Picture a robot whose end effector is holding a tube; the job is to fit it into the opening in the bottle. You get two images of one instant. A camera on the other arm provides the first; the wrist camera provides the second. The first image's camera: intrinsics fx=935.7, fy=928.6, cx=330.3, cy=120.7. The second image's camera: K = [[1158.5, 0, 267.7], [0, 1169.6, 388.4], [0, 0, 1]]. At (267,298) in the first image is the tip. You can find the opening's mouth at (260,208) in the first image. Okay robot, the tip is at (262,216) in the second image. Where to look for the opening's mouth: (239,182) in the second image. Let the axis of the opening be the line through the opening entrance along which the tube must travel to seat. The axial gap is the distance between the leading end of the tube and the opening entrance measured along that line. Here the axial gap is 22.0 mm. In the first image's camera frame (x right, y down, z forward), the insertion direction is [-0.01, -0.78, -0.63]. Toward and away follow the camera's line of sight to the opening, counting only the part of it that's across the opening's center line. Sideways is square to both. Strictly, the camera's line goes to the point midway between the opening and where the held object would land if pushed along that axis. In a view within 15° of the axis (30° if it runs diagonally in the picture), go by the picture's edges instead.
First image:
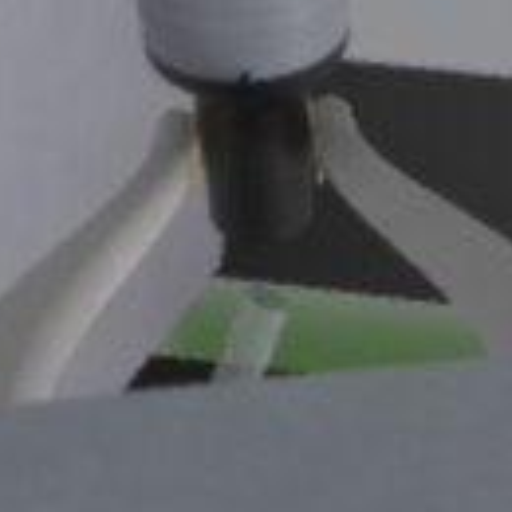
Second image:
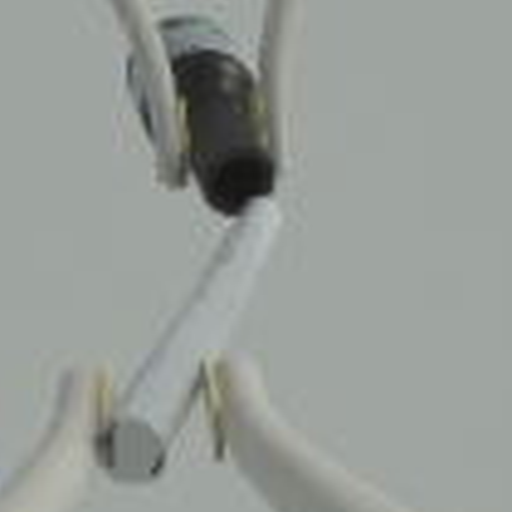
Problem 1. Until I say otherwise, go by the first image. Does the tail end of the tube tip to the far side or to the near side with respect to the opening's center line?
near side
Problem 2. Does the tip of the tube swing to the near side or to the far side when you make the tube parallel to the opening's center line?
near side
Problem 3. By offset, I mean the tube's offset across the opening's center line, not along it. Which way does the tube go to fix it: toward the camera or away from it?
Away from the camera, 3.0 mm.
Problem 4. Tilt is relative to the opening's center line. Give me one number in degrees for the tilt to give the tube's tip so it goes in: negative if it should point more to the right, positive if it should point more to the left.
+22°
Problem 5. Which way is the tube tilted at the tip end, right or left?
Right
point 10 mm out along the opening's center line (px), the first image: (263,245)
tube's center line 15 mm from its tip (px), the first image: (244,360)
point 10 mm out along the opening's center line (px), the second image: (249,202)
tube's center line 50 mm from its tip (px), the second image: (229,274)
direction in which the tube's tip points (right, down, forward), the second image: [0.12, -0.35, 0.93]
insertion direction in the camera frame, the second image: [-0.27, -0.61, 0.75]
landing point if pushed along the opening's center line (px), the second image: (238,171)
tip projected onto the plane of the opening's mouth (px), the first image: (260,219)
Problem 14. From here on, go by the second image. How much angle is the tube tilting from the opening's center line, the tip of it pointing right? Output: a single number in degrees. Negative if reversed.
12
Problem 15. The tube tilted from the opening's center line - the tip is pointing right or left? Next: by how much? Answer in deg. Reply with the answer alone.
right, 12°
